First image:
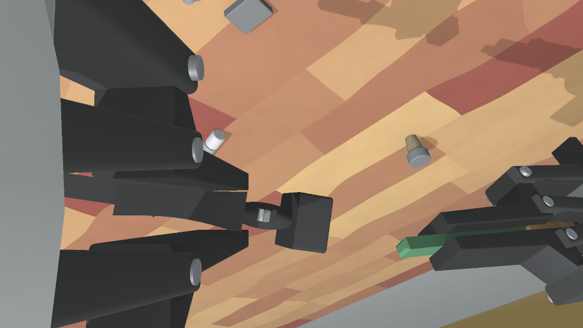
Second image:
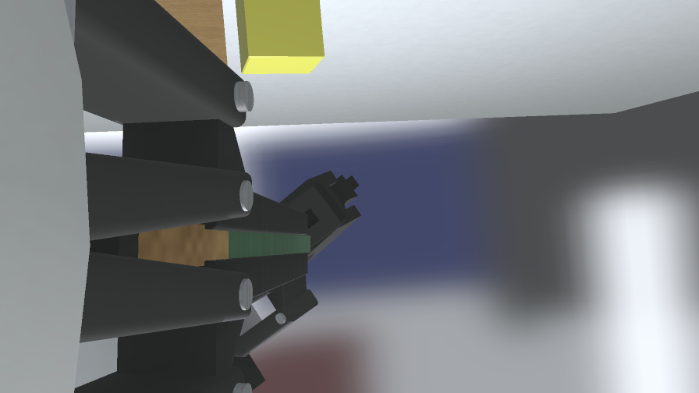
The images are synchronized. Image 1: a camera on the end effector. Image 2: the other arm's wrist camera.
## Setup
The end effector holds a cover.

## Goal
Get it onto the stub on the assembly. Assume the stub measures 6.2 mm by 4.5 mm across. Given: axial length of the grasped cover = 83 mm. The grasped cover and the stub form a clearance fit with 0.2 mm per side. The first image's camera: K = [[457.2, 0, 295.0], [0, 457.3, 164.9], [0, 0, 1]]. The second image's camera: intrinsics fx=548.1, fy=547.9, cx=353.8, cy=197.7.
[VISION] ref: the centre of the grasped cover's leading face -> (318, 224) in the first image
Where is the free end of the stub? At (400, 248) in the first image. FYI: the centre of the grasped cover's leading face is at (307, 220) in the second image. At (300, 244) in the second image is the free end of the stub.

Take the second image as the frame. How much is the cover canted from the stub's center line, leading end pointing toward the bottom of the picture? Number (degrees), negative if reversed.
13

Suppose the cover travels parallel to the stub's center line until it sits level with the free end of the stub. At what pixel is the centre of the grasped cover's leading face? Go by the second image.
(280, 215)

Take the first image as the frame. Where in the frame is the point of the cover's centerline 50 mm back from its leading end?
(146, 197)

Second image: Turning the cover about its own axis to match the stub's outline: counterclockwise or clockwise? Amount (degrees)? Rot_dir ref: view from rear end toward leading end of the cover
counterclockwise, 35°

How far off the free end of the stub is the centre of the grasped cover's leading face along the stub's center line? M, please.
0.030 m

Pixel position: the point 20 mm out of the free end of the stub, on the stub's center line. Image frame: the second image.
(316, 243)

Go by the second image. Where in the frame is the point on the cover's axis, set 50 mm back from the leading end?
(334, 197)

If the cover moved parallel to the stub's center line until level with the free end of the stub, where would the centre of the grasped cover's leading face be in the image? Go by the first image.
(399, 219)

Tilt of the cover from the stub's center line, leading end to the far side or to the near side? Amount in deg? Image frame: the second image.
near side, 1°

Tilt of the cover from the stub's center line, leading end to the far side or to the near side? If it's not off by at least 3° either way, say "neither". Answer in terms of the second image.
neither

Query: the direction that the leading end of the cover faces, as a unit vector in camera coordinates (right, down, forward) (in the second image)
[-0.15, 0.15, -0.98]

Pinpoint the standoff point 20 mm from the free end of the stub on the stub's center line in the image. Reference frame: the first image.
(349, 253)

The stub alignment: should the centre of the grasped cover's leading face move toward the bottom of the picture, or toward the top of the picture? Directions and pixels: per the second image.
down

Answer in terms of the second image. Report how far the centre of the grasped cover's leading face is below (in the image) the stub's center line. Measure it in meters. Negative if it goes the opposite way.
-0.007

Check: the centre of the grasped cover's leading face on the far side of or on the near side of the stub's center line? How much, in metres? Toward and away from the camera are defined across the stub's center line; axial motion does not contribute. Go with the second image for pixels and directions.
far side, 0.006 m

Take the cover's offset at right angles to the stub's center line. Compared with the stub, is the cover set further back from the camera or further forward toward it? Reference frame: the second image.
Further back

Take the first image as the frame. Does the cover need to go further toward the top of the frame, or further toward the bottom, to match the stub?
Further toward the bottom

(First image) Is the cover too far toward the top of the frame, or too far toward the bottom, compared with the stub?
Too far toward the top
